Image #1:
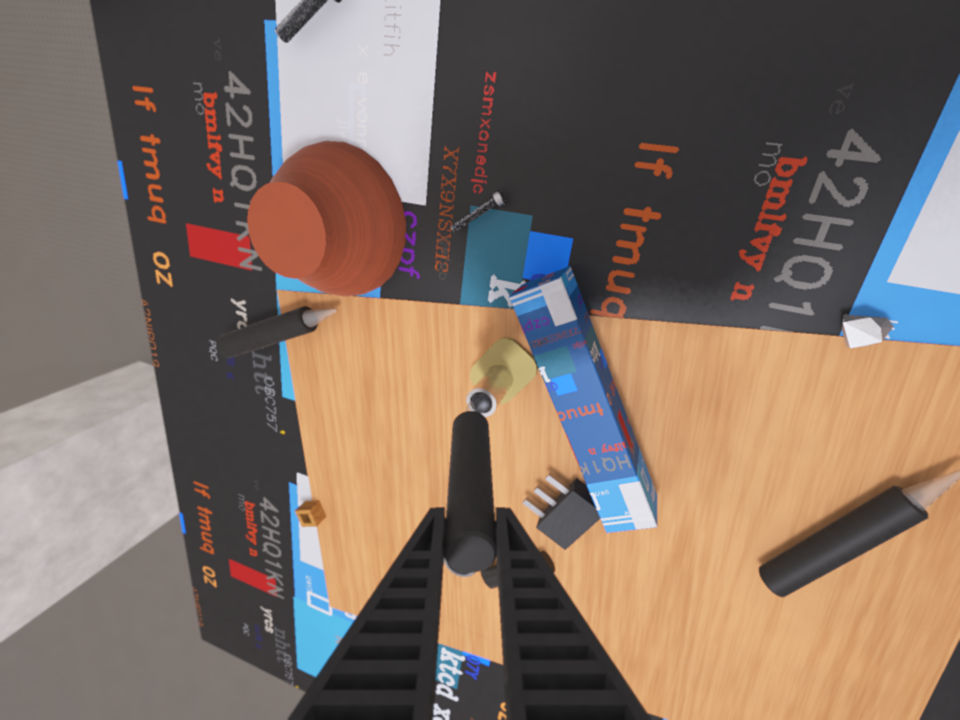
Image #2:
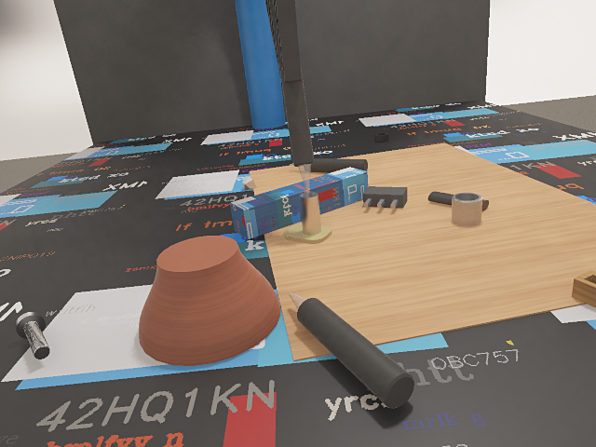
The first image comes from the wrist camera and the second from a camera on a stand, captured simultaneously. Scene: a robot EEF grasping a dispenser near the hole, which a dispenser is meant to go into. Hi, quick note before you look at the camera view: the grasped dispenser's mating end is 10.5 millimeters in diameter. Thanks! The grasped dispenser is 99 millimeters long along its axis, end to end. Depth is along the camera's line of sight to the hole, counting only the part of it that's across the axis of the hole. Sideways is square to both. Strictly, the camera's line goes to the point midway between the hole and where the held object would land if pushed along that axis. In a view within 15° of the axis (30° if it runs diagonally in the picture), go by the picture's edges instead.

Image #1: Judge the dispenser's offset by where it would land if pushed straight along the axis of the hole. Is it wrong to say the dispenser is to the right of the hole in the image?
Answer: Yes
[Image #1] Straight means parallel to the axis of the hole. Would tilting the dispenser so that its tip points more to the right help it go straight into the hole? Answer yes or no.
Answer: yes
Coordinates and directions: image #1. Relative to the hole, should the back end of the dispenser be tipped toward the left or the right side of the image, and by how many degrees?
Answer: Toward the left side, 17 degrees
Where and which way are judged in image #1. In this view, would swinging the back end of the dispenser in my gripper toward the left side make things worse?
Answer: No
